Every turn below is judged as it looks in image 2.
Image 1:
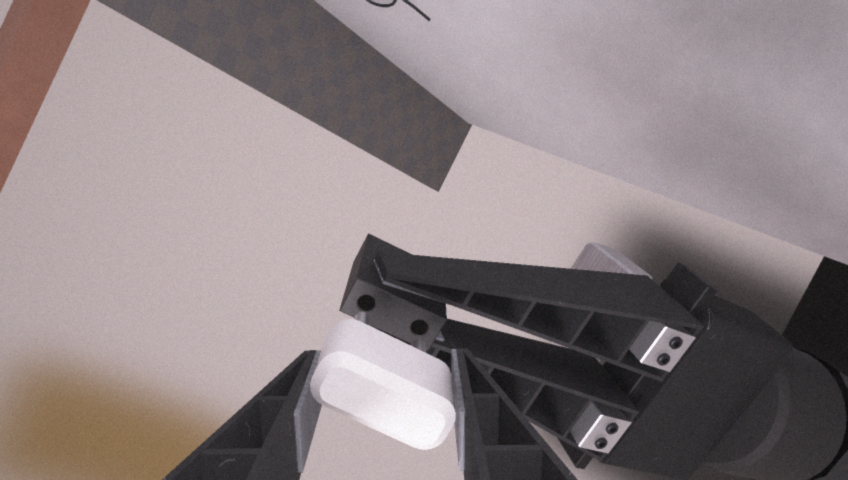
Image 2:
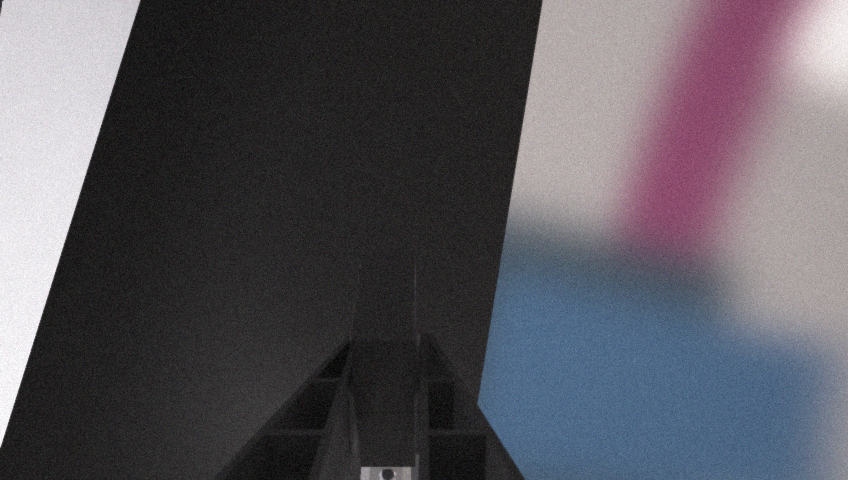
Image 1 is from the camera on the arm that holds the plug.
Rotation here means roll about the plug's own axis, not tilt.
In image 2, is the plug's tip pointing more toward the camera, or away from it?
toward

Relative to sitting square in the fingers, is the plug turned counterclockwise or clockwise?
counterclockwise

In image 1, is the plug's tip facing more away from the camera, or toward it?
away
